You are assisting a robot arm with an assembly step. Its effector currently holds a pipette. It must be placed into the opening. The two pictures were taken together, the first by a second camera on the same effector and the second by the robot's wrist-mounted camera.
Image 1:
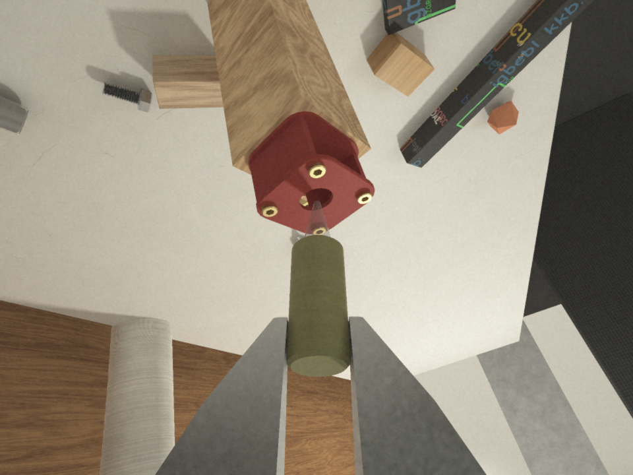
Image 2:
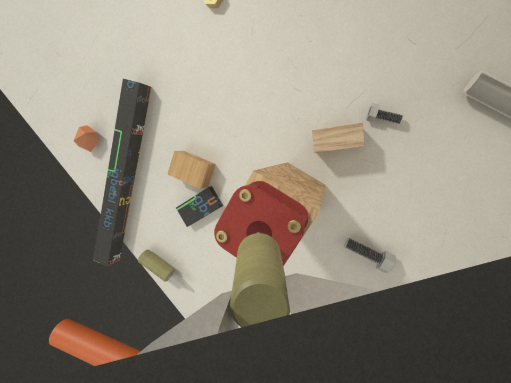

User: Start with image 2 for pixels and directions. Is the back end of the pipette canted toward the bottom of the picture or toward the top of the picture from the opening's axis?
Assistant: Down
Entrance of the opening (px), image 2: x=259, y=233
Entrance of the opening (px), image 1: x=316, y=199
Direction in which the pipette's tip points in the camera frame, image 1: [-0.01, -0.77, 0.64]

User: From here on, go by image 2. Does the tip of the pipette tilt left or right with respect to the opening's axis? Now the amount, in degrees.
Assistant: Left, 15°

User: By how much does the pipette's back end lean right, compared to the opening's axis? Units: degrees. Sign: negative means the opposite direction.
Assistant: 15
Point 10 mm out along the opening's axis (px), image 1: x=323, y=222
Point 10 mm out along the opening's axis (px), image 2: x=253, y=240
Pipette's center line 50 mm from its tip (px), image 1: x=318, y=338

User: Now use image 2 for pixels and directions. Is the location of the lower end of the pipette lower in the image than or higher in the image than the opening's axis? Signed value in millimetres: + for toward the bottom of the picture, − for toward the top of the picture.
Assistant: -0.1
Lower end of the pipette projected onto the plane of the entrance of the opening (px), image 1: x=316, y=199
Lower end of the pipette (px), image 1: x=317, y=202
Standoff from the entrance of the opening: 1.3 mm
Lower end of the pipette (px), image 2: x=258, y=234
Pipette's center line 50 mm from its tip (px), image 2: x=260, y=293
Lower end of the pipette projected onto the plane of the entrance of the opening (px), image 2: x=259, y=233

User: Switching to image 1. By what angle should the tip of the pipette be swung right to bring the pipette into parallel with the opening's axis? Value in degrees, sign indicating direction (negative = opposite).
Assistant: -11

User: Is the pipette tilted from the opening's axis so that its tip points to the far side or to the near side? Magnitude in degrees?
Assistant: Far side, 10°

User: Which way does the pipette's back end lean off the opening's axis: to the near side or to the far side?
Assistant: Near side
